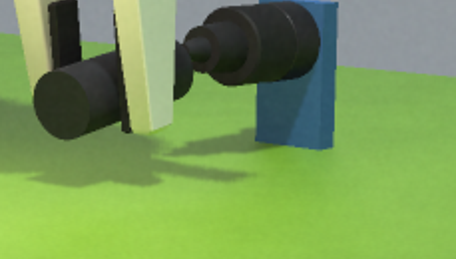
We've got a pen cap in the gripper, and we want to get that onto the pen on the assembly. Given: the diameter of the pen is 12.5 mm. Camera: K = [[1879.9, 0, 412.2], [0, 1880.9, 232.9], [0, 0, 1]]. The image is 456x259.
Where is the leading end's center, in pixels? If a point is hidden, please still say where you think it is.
[167, 68]
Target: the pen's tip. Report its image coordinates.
[183, 51]
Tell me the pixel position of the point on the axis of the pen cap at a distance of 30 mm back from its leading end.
[87, 96]
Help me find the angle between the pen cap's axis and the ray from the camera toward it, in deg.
38.1 deg
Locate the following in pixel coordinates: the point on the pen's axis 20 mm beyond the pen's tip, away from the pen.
[126, 57]
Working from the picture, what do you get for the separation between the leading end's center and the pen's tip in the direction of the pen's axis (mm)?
5.3 mm
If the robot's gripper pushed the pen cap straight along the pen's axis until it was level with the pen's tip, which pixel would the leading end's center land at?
[181, 66]
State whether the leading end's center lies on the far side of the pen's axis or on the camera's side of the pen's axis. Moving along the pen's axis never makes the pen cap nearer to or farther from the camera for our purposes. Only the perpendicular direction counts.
far side
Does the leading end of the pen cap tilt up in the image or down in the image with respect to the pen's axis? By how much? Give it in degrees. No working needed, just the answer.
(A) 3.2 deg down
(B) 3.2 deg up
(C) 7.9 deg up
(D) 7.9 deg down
C
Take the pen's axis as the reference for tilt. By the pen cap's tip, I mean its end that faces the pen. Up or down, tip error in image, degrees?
Up 7.9°
